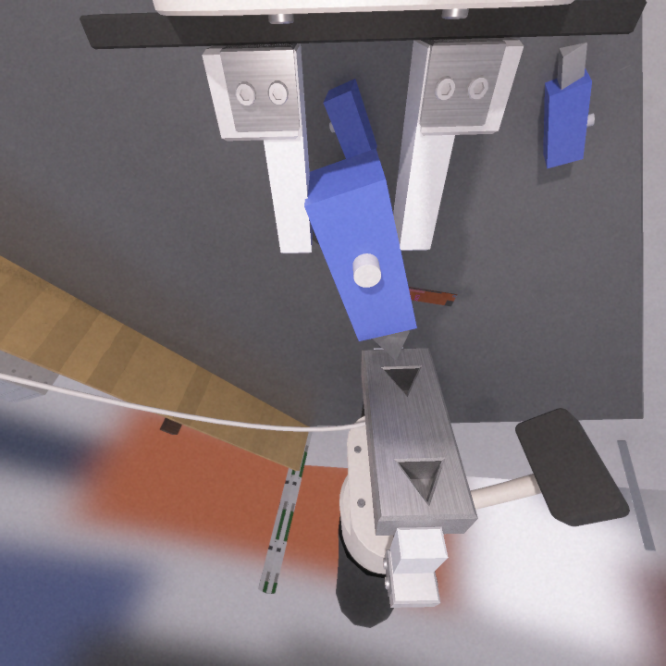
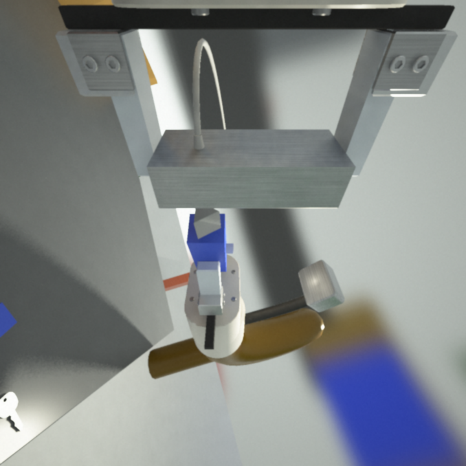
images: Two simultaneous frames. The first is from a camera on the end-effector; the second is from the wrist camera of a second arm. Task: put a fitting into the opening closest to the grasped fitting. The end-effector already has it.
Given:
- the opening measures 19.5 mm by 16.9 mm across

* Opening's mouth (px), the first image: (403, 376)
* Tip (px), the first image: (393, 344)
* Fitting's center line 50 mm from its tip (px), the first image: (368, 264)
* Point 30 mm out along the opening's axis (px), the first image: (410, 338)
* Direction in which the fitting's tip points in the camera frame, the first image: [0.31, 0.66, 0.68]
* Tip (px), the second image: (203, 210)
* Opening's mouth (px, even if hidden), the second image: (203, 188)
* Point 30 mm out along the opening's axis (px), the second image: (207, 226)
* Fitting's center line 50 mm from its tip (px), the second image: (209, 243)
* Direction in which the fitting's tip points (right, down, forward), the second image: [0.00, -0.48, -0.88]
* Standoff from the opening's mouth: 22.3 mm
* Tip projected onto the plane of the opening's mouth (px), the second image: (199, 181)
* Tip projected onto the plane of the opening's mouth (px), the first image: (389, 371)

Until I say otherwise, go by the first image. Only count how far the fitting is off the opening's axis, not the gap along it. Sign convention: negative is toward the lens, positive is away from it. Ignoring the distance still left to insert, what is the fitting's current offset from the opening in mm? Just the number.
1.2

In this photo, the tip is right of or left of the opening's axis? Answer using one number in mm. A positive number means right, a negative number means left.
-7.6

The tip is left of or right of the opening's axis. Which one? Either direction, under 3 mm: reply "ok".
Left

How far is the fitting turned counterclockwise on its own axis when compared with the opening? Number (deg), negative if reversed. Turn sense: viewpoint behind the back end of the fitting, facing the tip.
0

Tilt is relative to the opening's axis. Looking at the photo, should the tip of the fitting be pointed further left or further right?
It should be pointed further left.

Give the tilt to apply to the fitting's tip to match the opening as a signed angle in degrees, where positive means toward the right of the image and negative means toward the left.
-15°
